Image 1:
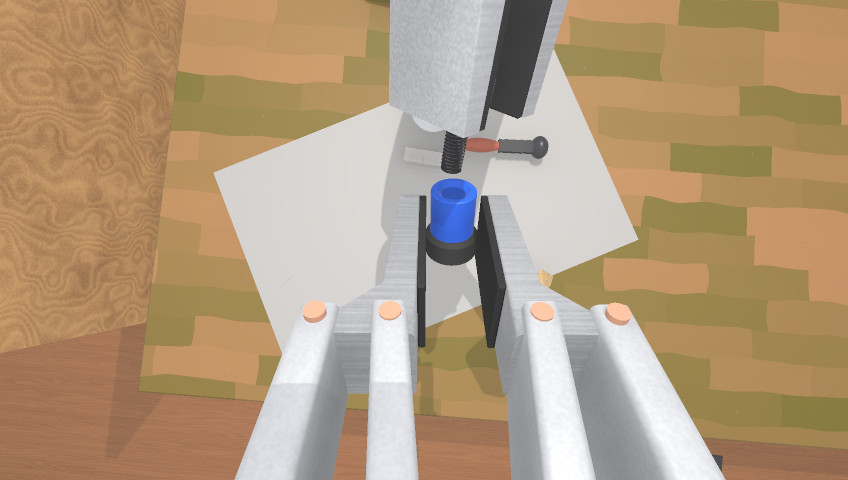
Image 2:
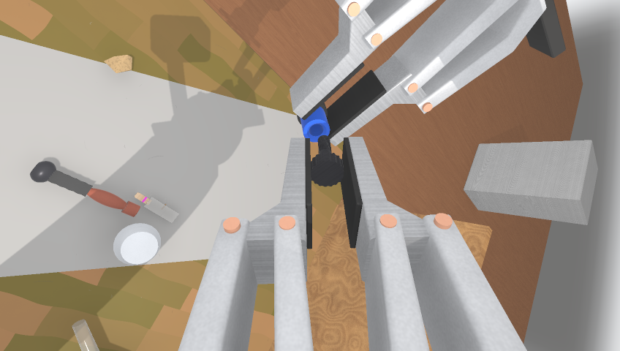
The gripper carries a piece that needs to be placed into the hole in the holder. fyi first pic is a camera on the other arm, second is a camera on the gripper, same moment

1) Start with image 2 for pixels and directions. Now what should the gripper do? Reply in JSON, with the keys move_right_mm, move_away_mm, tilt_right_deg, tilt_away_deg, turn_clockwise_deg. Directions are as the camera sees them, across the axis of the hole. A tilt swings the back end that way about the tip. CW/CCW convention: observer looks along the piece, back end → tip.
{"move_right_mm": -2.3, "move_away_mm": -0.2, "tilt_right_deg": 6, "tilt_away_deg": 4, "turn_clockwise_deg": 0}
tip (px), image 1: (450, 169)
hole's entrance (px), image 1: (454, 189)
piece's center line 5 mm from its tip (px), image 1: (453, 152)
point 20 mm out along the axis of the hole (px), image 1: (457, 124)
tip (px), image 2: (323, 140)
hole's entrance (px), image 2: (316, 131)
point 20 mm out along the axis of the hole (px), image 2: (323, 156)
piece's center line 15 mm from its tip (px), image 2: (325, 159)
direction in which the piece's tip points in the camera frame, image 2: [-0.02, -0.65, 0.76]
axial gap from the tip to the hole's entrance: 7.9 mm
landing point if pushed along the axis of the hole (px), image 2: (321, 130)
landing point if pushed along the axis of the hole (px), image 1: (449, 193)

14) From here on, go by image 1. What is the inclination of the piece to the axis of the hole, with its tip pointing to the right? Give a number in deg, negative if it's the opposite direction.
-5.9

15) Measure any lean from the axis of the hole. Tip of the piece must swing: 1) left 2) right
2

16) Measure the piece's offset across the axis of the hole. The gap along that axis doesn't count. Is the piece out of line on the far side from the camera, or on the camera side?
On the camera side, 2.0 mm.
